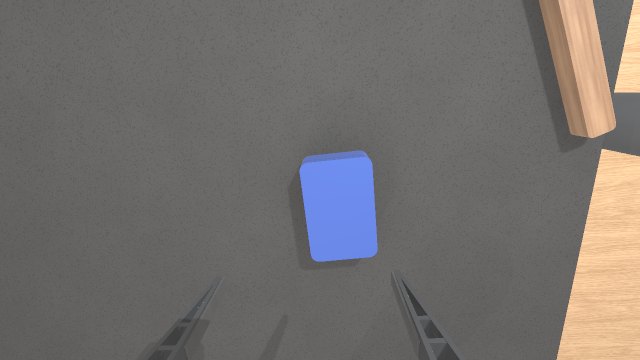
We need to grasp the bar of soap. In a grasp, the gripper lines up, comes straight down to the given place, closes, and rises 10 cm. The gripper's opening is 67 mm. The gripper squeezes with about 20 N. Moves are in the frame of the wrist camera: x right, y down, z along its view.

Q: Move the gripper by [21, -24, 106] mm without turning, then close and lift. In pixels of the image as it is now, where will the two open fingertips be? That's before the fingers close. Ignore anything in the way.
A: [297, 203] and [384, 199]

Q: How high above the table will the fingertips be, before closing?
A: 15 mm

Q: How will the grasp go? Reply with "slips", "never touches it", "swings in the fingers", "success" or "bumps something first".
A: success

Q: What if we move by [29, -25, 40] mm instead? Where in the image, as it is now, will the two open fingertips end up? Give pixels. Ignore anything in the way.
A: [303, 210] and [427, 205]

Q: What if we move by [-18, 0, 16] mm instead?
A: [198, 270] and [343, 265]
